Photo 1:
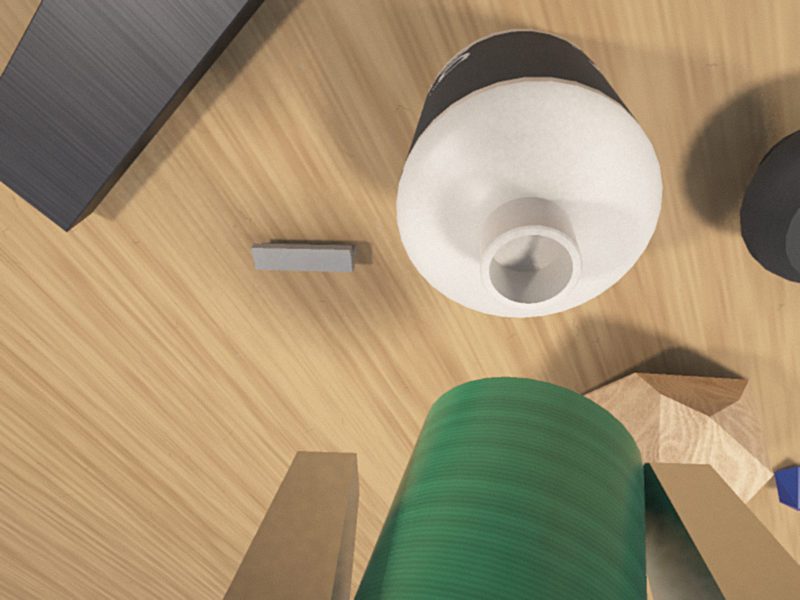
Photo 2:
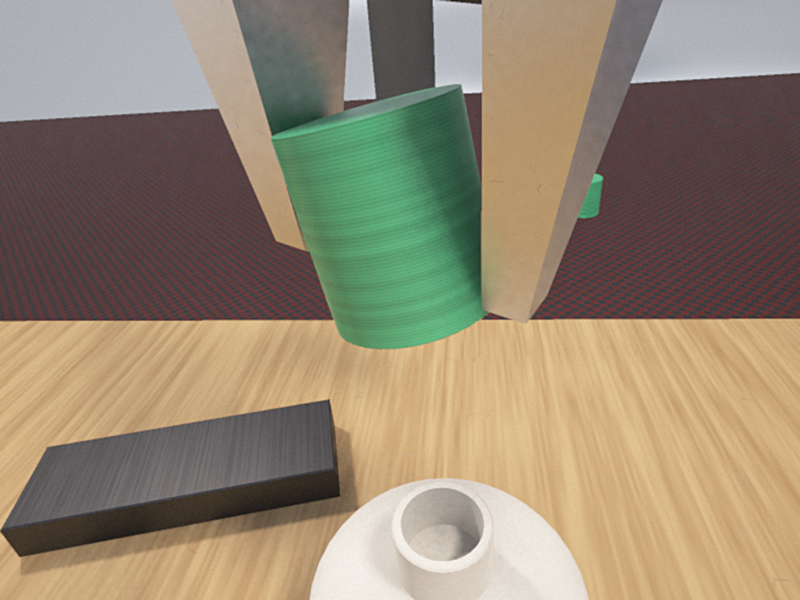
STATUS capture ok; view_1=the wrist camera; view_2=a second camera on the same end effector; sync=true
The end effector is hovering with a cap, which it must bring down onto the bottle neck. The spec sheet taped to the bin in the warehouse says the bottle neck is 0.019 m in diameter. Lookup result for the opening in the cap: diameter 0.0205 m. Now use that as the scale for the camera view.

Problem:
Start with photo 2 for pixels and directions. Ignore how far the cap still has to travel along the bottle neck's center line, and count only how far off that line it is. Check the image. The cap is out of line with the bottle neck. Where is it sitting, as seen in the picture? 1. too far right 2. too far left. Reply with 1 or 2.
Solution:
2

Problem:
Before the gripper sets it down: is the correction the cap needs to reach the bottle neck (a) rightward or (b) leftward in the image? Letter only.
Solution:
a

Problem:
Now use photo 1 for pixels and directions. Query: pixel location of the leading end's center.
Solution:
[526, 454]

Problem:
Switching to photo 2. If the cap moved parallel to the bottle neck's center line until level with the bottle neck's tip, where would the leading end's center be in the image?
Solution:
[431, 501]

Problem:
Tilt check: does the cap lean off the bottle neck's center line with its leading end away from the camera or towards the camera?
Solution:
towards

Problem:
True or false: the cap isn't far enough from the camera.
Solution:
False

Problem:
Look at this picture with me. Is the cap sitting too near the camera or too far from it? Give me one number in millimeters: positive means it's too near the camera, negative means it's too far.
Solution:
-4.8 mm

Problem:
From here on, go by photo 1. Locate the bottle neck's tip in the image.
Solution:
[530, 270]

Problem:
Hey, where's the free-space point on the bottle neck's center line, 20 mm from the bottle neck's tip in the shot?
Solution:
[539, 339]

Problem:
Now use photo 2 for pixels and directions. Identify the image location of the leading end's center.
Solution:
[417, 305]

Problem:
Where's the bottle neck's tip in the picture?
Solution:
[442, 522]

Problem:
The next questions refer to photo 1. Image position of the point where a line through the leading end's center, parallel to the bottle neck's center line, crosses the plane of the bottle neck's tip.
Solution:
[510, 255]

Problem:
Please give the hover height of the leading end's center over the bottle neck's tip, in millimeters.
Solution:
44.9 mm

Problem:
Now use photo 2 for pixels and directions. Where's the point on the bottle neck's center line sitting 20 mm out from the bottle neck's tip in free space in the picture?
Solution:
[437, 446]

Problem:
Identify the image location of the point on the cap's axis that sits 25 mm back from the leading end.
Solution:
[372, 137]

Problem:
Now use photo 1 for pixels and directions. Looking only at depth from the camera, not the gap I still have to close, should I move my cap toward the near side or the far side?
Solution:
Toward the far side.

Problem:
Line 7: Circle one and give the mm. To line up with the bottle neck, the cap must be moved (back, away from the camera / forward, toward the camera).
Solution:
Back, away from the camera, 3.9 mm
